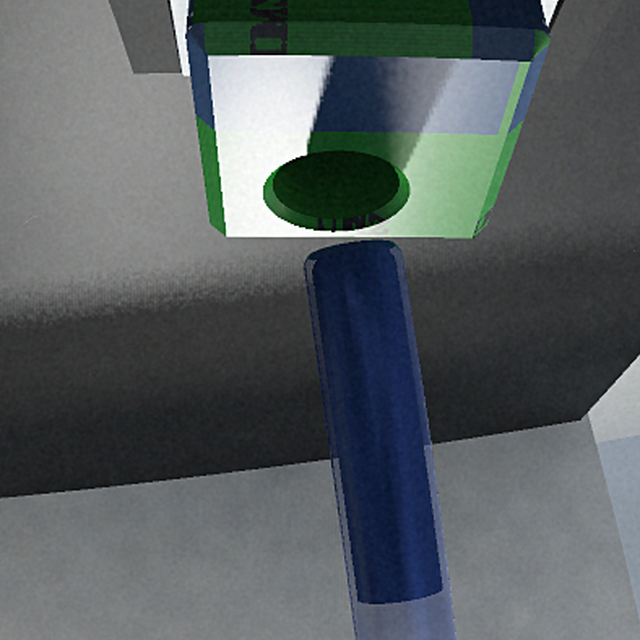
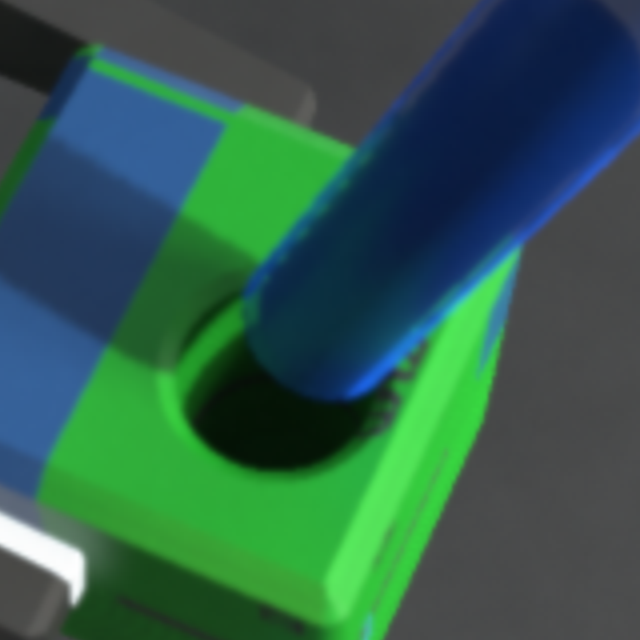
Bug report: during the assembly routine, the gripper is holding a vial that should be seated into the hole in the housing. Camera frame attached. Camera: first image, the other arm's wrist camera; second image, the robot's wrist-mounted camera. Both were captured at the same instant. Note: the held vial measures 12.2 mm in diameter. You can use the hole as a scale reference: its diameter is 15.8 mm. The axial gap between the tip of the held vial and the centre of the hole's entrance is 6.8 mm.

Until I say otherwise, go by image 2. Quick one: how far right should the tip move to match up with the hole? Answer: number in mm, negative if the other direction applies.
-2.9

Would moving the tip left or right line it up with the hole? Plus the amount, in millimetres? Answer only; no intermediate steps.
2.9 mm left

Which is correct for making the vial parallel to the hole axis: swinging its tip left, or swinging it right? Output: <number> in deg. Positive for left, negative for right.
-20

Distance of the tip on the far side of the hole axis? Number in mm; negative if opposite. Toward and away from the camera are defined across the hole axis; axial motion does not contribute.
+0.7
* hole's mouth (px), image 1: x=336, y=193
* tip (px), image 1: x=351, y=251
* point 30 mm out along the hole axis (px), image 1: x=342, y=426
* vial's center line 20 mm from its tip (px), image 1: x=375, y=414
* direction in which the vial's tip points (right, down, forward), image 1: [-0.13, -0.98, 0.14]
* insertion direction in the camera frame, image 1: [0.00, -0.90, 0.44]
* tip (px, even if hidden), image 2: x=315, y=327
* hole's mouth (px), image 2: x=276, y=370
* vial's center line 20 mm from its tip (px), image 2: x=420, y=213
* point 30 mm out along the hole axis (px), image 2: x=276, y=190
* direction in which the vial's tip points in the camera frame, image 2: [-0.44, 0.31, 0.84]
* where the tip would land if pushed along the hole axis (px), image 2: x=314, y=362
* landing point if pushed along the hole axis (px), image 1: x=349, y=204
